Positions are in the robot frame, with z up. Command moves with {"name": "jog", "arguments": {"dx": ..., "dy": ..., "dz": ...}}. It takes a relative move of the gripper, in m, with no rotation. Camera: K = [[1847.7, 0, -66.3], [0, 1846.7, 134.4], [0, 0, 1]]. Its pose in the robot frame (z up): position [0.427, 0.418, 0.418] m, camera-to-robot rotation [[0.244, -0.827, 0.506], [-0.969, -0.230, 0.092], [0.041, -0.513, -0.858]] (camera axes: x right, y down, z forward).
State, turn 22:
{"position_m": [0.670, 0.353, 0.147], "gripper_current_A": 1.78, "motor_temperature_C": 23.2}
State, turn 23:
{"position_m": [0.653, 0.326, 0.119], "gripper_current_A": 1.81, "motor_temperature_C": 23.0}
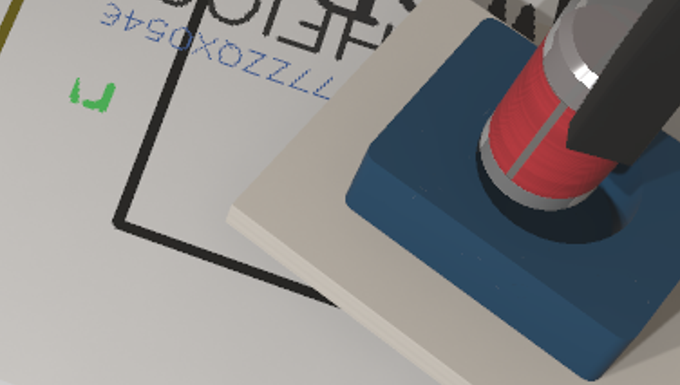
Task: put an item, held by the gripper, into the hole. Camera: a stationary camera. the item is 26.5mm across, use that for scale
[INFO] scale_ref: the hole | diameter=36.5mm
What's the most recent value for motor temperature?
23.0 C
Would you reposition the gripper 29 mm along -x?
{"name": "jog", "arguments": {"dx": -0.029, "dy": 0.000, "dz": 0.000}}
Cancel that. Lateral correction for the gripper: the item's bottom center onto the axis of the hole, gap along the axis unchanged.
{"name": "jog", "arguments": {"dx": 0.000, "dy": -0.005, "dz": 0.000}}
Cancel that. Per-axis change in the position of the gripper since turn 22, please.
[-0.017, -0.027, -0.028]
